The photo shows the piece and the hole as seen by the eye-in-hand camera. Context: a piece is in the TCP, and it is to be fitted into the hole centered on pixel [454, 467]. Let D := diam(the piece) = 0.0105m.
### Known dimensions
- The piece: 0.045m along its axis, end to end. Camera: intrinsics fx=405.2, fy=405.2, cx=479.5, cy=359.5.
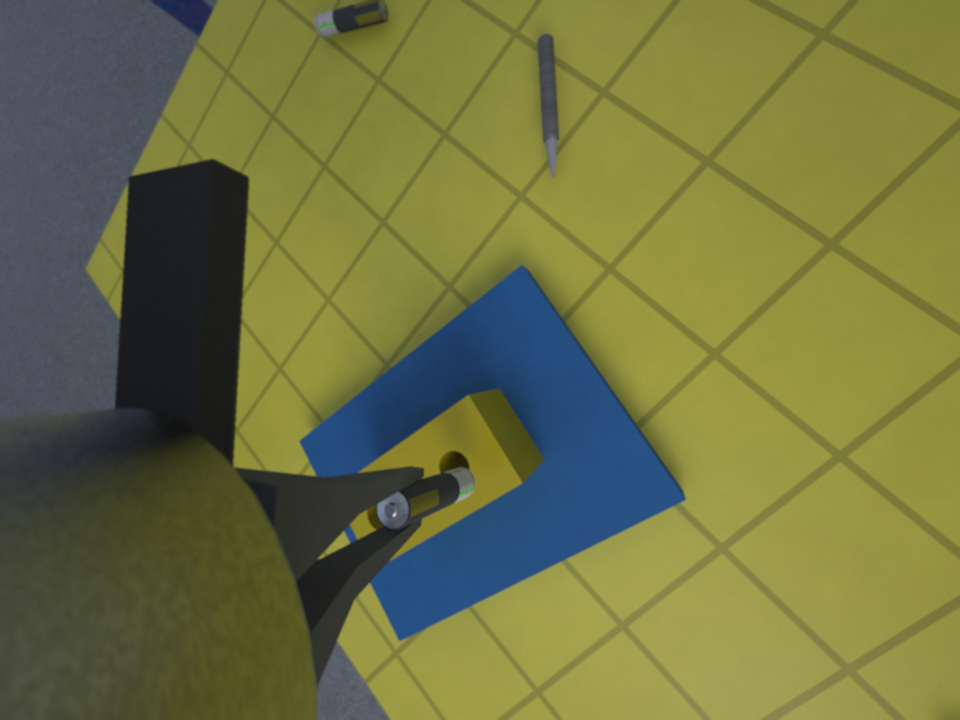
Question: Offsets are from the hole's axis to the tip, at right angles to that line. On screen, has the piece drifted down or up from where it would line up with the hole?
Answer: Down
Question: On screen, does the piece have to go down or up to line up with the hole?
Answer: Up
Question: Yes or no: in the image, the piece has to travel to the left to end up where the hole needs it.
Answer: Yes
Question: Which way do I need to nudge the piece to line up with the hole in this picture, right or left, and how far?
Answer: Left, 8.5 mm
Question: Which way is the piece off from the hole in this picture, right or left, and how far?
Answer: Right, 8.5 mm
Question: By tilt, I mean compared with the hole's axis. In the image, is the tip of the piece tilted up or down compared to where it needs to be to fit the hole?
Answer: down
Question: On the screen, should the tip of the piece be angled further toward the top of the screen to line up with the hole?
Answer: Yes
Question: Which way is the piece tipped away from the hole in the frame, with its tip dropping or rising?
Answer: dropping
